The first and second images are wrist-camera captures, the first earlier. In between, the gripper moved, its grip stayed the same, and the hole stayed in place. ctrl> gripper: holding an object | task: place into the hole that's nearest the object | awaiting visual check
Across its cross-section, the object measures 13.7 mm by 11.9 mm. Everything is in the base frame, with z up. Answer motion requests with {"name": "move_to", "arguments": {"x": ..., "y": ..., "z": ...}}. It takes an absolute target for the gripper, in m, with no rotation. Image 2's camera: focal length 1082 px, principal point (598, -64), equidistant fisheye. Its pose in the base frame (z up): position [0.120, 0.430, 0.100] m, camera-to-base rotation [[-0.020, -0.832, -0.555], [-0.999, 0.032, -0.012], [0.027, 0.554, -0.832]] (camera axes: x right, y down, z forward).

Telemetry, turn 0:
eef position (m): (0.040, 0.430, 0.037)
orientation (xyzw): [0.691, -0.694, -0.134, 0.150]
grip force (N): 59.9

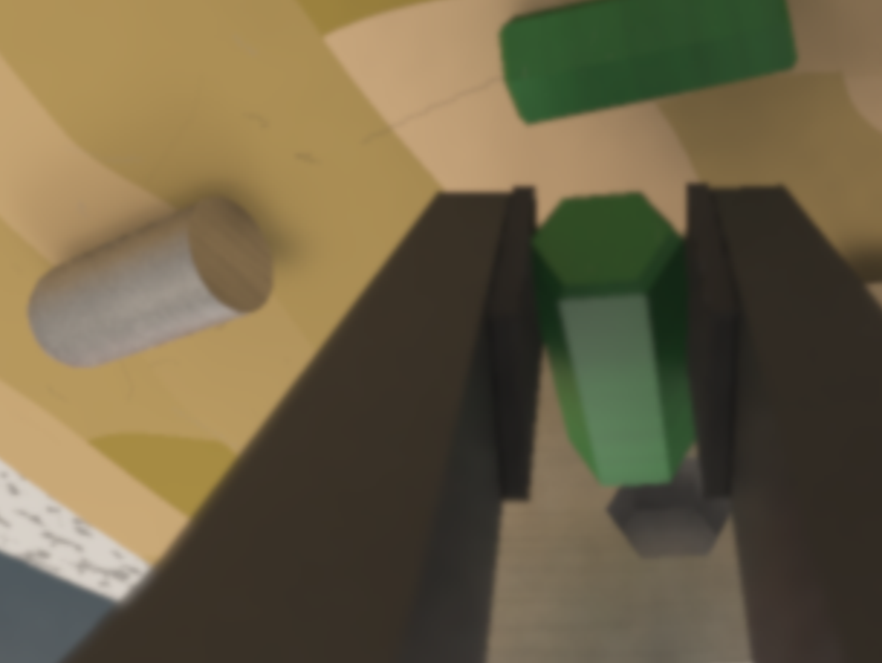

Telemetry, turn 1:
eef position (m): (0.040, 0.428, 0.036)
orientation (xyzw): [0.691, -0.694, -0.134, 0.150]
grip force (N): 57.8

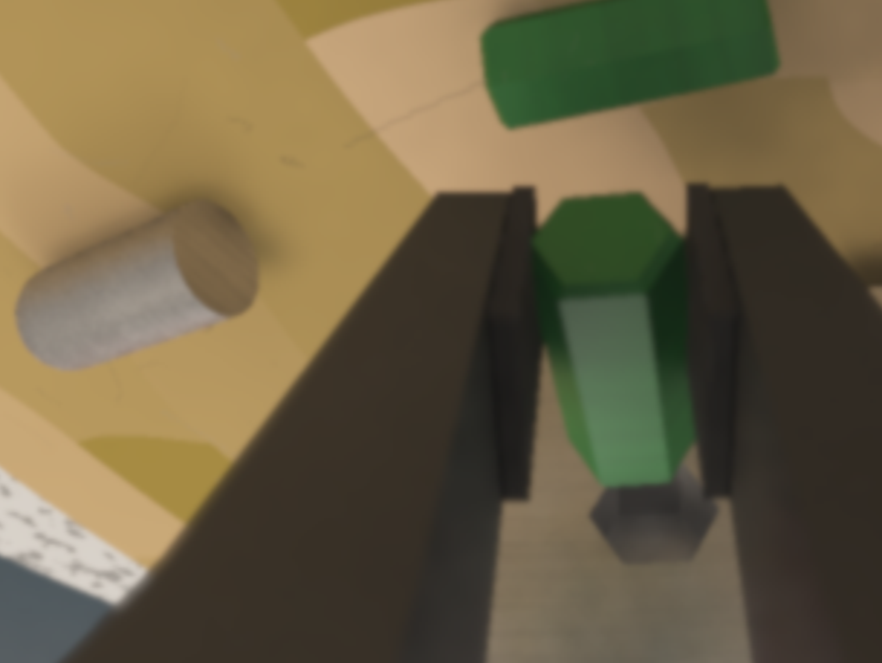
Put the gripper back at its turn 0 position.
{"name": "move_to", "arguments": {"x": 0.040, "y": 0.430, "z": 0.037}}

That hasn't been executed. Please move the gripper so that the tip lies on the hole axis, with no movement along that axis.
{"name": "move_to", "arguments": {"x": 0.040, "y": 0.426, "z": 0.034}}
